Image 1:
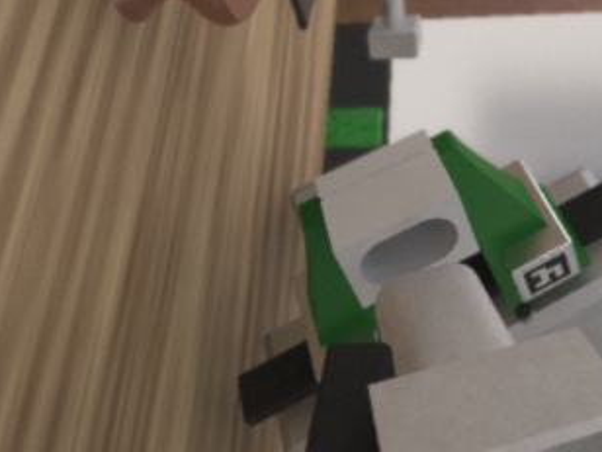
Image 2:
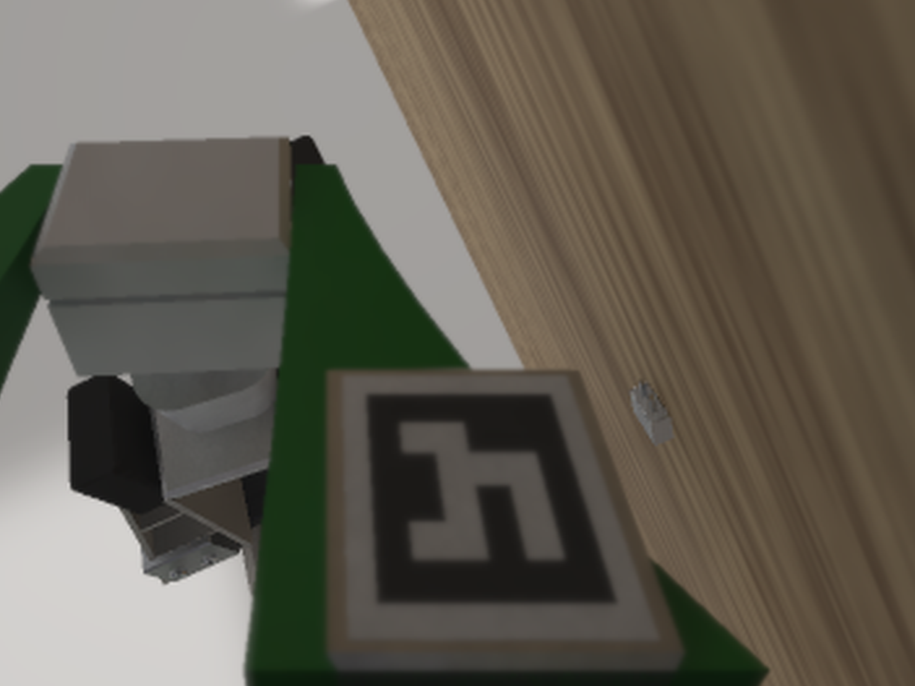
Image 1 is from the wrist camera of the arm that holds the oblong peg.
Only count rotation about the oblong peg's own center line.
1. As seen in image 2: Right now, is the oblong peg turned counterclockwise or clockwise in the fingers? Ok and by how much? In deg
clockwise, 5.0°
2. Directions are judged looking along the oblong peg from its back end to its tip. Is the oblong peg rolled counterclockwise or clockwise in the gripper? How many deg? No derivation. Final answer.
counterclockwise, 5.0°
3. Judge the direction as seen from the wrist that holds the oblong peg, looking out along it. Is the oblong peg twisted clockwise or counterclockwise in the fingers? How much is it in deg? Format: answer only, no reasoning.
counterclockwise, 5.0°
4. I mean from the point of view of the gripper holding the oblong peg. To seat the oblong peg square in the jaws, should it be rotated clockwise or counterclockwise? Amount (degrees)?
clockwise, 5.0°
